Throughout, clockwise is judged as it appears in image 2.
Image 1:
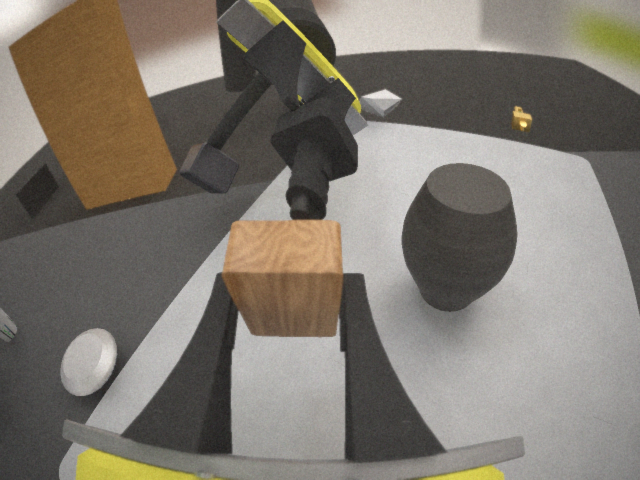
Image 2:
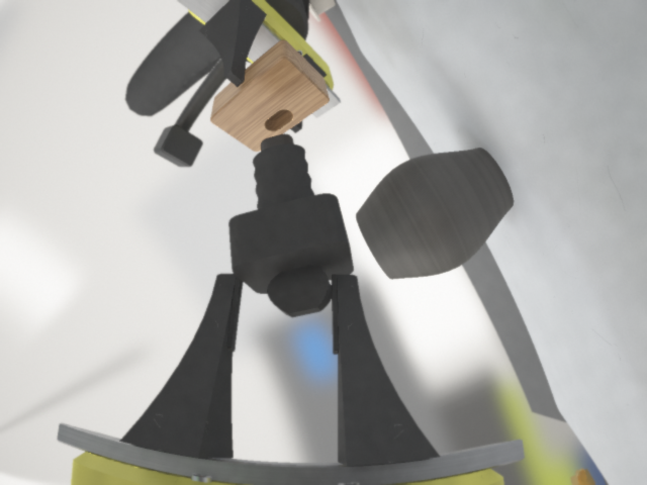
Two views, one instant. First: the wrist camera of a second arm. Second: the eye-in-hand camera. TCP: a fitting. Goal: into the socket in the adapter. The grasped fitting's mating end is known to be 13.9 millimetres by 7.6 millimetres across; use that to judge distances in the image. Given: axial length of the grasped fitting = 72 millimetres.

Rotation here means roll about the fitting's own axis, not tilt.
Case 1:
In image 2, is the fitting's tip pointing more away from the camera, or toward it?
away
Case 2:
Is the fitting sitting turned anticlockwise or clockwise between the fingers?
anticlockwise
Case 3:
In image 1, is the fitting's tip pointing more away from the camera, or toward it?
toward
